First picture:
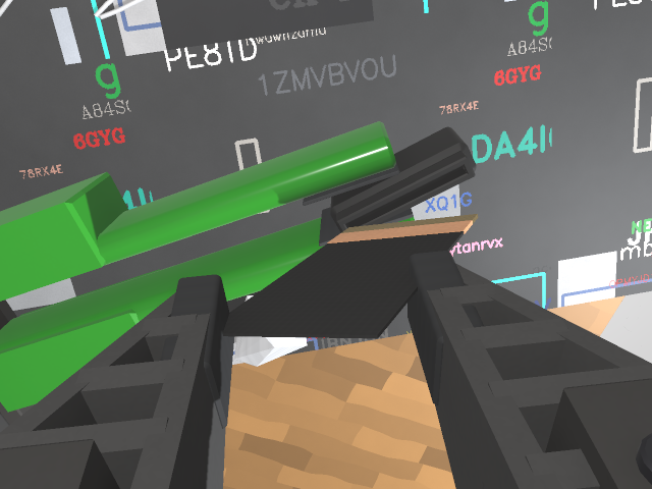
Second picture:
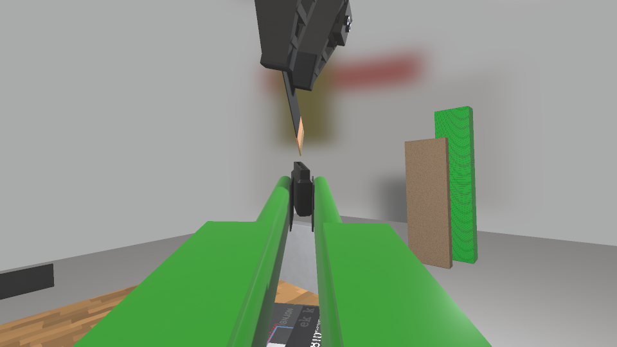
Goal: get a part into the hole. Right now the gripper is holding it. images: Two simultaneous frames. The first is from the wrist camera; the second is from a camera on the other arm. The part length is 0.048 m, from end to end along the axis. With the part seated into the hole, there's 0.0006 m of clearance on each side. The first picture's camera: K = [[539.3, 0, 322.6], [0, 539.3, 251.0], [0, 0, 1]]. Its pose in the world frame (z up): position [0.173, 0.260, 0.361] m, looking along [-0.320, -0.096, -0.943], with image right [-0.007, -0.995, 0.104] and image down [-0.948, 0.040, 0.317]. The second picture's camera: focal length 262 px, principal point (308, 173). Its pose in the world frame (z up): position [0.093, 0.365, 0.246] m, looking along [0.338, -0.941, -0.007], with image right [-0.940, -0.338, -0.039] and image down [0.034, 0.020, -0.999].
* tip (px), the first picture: (409, 222)
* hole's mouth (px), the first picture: (404, 199)
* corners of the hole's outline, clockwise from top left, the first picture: (345, 224), (463, 165), (466, 173), (349, 231)
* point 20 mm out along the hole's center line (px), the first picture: (415, 235)
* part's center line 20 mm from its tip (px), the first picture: (368, 258)
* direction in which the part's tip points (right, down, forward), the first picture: [0.47, -0.34, 0.82]
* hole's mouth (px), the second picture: (301, 165)
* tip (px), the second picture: (302, 143)
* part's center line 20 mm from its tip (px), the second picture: (294, 107)
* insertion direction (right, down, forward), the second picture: [-0.01, 0.98, 0.17]
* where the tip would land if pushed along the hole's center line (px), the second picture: (301, 165)
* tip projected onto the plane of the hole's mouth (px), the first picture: (403, 202)
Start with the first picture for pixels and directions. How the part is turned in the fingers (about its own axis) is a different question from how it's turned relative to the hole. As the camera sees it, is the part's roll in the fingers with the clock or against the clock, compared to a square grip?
against the clock
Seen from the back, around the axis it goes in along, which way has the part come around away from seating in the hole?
Clockwise
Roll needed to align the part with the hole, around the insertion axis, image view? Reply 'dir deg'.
ccw 13
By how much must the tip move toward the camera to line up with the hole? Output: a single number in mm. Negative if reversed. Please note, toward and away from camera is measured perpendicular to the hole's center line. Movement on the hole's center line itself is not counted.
+0.5
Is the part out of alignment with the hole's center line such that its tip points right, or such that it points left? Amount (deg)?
right, 24°
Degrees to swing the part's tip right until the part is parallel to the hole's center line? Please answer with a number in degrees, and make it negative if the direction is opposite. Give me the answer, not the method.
-24
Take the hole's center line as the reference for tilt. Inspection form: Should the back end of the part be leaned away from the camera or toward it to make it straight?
The back end should be leaned 11° away from the camera.
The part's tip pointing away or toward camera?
away
